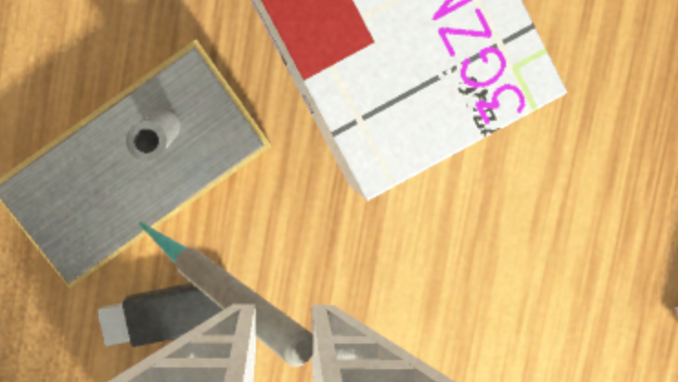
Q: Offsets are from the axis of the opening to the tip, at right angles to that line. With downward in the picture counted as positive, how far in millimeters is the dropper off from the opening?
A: +22.4 mm

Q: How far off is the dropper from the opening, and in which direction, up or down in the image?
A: 22.4 mm down

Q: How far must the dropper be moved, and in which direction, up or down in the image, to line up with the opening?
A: 22.4 mm up

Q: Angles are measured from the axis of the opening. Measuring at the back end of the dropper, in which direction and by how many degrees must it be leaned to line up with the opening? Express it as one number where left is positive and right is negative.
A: +28°

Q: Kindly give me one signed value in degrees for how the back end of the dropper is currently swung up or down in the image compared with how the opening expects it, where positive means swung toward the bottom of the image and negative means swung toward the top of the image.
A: +4°

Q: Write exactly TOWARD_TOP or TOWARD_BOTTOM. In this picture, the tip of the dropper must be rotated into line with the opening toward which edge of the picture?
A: TOWARD_BOTTOM

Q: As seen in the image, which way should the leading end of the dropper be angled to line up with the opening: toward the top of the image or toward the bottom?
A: bottom

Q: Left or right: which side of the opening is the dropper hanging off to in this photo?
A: left

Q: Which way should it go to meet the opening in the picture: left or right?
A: Right
